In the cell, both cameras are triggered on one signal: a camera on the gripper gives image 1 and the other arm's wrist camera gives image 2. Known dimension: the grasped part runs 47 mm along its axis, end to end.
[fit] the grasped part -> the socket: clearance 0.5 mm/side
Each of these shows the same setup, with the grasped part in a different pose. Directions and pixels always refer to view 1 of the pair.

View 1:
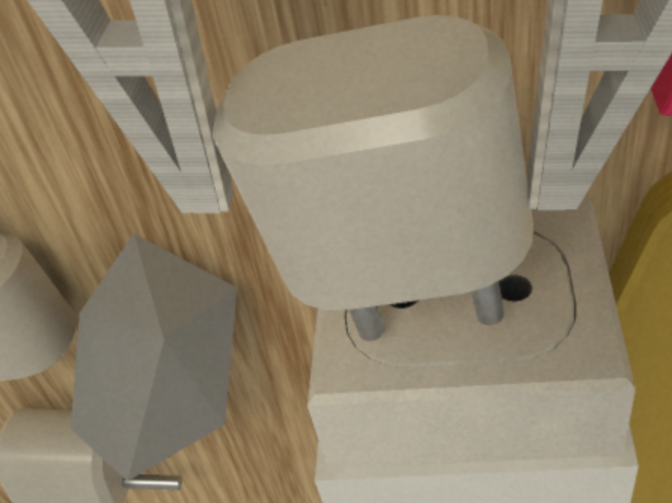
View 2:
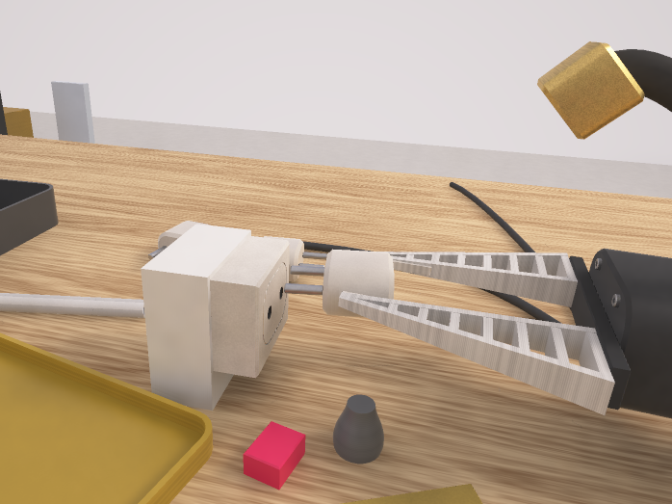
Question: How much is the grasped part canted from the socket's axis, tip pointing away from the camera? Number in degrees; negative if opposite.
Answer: 1
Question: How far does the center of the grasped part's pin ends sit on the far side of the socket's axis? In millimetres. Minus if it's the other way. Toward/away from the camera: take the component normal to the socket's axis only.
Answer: -10
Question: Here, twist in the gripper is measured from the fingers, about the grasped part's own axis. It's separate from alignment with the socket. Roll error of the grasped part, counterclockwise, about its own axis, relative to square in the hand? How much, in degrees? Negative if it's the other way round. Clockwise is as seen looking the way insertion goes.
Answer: 0
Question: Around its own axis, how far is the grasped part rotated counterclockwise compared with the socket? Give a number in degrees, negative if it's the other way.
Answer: 0
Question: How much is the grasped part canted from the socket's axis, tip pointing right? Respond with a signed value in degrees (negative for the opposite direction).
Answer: 7
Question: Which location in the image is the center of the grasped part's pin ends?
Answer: (431, 324)
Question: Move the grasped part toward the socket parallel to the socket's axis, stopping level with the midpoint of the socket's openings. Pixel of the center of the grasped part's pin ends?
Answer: (433, 341)

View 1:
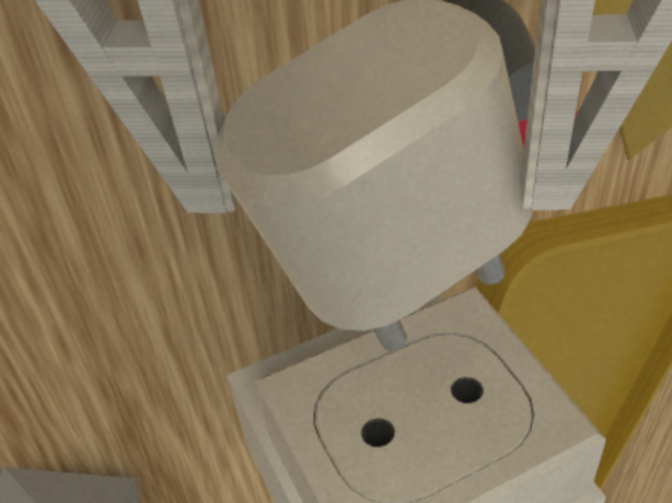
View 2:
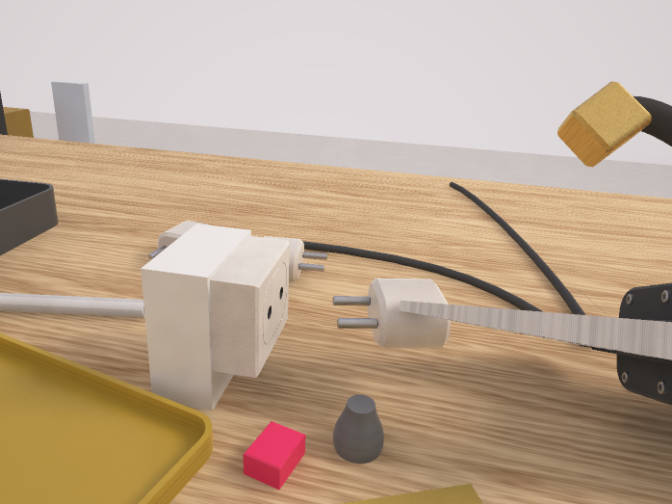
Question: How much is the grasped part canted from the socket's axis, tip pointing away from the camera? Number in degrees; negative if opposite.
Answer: 8
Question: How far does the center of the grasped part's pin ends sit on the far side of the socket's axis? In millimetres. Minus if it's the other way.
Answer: 0
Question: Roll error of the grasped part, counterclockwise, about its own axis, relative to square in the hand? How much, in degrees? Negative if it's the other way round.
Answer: 31
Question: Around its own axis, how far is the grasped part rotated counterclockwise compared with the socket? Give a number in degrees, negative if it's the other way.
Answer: 1
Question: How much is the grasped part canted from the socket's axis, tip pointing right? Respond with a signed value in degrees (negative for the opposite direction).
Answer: 14
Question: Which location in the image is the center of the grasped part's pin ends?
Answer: (443, 307)
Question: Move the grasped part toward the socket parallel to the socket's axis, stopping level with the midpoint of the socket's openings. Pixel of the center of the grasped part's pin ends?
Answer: (441, 409)
